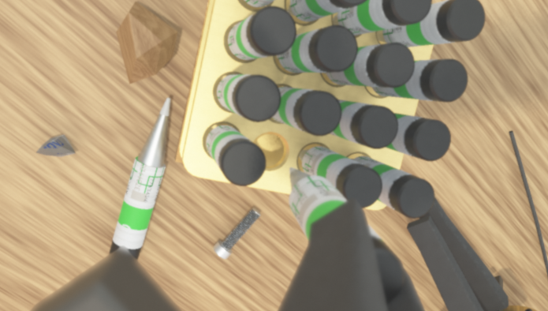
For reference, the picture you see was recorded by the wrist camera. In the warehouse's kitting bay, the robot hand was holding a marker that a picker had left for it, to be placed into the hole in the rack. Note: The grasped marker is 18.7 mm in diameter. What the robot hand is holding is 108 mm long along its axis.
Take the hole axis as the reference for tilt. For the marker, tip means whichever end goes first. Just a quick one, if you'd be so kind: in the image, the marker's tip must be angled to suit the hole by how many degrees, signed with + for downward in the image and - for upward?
+6°

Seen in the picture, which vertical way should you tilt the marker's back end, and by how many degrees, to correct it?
Up, 6°

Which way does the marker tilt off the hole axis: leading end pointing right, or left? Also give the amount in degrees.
right, 3°

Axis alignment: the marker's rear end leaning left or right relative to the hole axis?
left

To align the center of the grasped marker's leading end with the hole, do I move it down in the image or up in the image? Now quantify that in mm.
up, 0.7 mm

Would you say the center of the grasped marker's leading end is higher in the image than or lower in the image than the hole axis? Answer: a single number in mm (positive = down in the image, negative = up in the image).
0.7
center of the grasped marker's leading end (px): [291, 169]
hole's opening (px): [270, 151]
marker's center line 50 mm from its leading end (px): [318, 206]
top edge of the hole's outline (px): [269, 134]
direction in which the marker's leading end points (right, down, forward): [-0.21, -0.31, 0.93]

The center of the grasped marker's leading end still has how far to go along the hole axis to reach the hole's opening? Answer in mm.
Can't tell exactly from nearly end-on: probably 47 to 77 mm. A side view would settle it.
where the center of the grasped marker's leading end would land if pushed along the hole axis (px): [268, 153]
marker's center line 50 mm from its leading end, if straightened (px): [324, 193]
